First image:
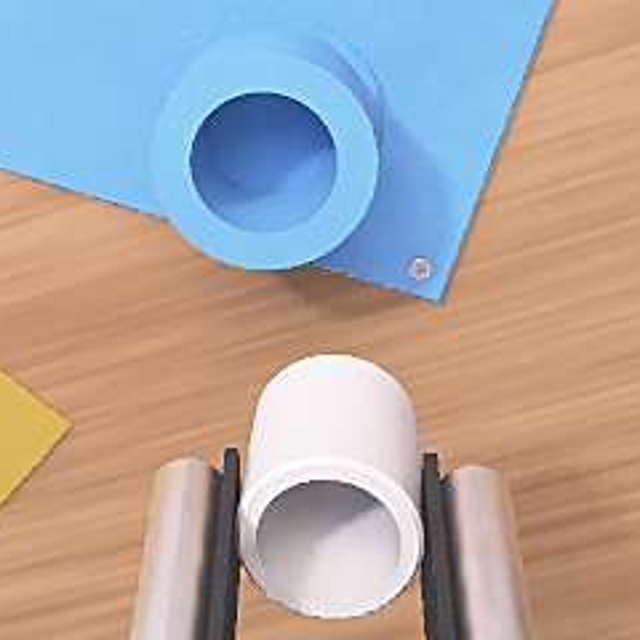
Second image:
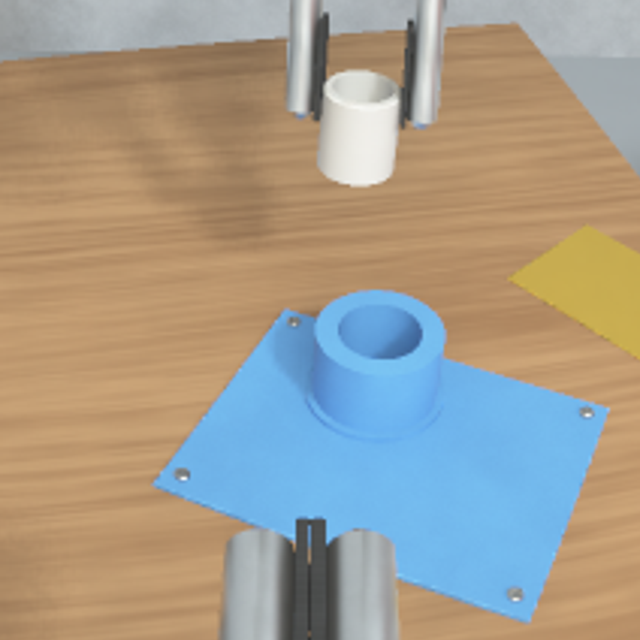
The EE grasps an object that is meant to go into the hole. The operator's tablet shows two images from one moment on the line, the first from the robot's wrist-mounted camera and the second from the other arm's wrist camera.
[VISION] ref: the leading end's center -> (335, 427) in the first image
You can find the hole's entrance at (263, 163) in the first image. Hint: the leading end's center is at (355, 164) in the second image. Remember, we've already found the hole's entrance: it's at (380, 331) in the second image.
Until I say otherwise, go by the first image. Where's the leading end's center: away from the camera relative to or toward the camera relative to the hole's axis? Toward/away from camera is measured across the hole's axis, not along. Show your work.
The first image: leading end at (335, 427), hole at (263, 163)
The second image: leading end at (355, 164), hole at (380, 331)
Let g be the gap along the axis, d the offset away from the first image's camera, and s the offset to the right in the first image
s ≈ 12.0 mm
In the first image it looks 30.7 mm out along the axis: 0.31 g + 0.95 d - 0.11 s = 30.7
In the second image it looks 42.5 mm out along the axis: 0.76 g + 0.65 d + 0.05 s = 42.5
Solving: g = 36.5 mm, d = 21.8 mm
Answer: away
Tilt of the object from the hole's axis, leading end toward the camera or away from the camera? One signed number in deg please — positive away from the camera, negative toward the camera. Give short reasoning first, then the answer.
If it were straight, the object would be seen about 30° from end-on
It's seen about 31° from end-on
Its back end leans 31 - 30 = 1° away from the camera, so its leading end points toward the camera
Answer: -1
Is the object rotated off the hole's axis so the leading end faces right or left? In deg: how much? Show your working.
Leading end at (335, 427)
20 mm back along its center line: (329, 527)
If it were straight, that would be at (336, 525)
The difference has a component of 7.5 px left
At about 9.36 px/mm, that's 7.5 / 9.36 = 0.8 mm
Its back end leans asin(0.8 / 20) = 2° that way, so its leading end points right
Answer: right, 2°
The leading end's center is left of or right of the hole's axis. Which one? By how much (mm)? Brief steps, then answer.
Leading end at (335, 427), hole at (263, 163)
Gap along the axis ≈ 36.3 mm
Pushed straight in, it lands at (333, 304)
Its miss has a component of 78.5 px right
Scale that way ≈ 6.56 px/mm
Offset = 78.5 / 6.56 = 12.0 mm
Answer: right, 12.0 mm
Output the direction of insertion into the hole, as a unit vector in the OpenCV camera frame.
[0.07, -0.27, 0.96]
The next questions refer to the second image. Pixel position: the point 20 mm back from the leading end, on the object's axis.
(362, 97)
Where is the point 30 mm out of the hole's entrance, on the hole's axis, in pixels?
(388, 239)
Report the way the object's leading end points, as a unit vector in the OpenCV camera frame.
[-0.03, 0.83, 0.55]
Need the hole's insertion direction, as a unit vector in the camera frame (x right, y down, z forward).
[0.01, 0.83, 0.56]
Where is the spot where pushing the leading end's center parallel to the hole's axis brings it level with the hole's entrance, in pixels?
(348, 274)
